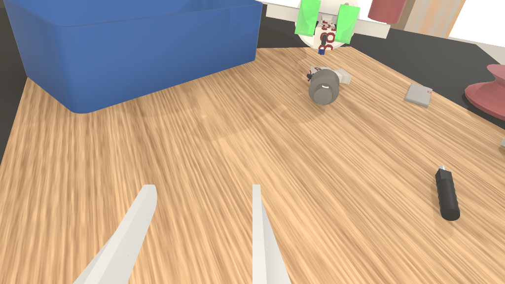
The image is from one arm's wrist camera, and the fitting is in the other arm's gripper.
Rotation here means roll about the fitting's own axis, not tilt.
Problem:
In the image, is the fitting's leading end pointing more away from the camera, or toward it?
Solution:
Toward
